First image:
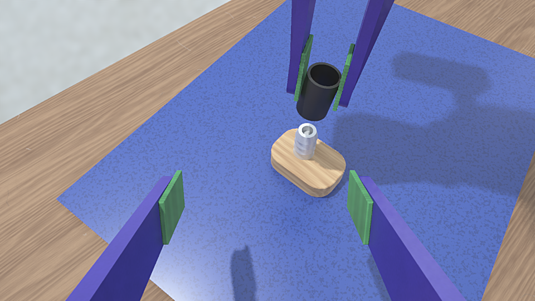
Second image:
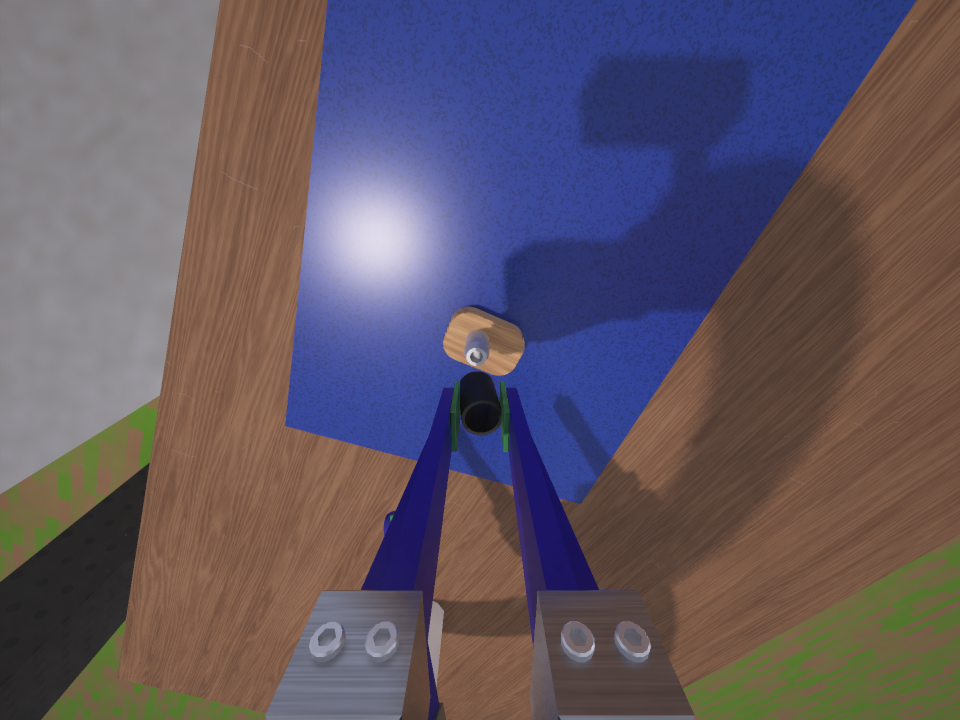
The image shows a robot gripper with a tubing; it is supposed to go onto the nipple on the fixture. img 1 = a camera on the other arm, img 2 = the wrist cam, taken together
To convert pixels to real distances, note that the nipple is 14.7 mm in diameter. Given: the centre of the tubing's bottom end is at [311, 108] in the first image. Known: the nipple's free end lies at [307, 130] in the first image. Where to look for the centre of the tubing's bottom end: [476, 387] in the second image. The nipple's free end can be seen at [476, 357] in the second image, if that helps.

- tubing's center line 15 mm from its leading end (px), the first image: [318, 91]
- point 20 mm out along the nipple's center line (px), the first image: [311, 109]
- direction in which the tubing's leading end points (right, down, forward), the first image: [-0.14, 0.54, 0.83]
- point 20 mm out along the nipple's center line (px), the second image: [475, 374]
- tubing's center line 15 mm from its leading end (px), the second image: [479, 403]
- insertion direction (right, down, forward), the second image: [0.02, -0.44, 0.90]
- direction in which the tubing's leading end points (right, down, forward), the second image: [-0.11, -0.42, 0.90]
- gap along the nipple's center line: 26 mm
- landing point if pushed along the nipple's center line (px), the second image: [477, 363]
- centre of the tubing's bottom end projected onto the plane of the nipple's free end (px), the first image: [306, 135]

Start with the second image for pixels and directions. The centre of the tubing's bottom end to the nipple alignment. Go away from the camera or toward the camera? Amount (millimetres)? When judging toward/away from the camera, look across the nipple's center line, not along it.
toward, 4 mm

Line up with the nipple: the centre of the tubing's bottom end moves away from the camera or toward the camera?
toward

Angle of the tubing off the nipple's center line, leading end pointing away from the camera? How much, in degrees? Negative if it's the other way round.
1

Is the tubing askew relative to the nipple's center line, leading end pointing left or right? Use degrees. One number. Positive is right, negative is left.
-7
